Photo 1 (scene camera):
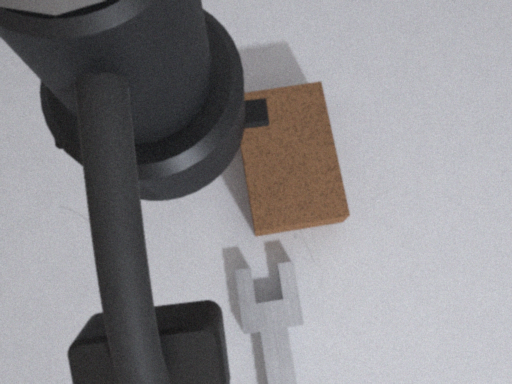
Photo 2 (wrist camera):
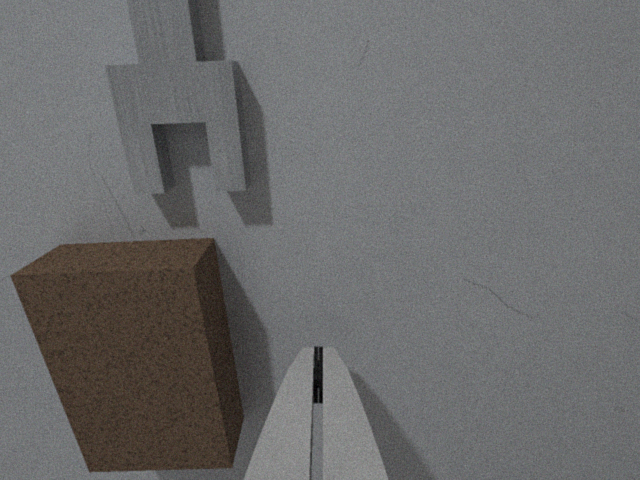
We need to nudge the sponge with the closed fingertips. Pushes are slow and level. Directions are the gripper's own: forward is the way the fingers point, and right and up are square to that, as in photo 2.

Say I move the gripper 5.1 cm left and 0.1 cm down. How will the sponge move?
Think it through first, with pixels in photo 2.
The push goes from (318, 357) to (190, 359).
In photo 2, it goes mostly left.
The center of mass is at (149, 359).
The push's line passes through the center of mass.
Pushing left, through the center of mass, slides it with almost no turn.
Answer: It slides along with almost no turn.

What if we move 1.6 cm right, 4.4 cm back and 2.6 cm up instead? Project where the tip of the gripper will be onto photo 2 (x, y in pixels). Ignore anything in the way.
(378, 388)

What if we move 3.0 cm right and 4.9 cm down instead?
(387, 446)

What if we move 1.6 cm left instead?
(279, 357)
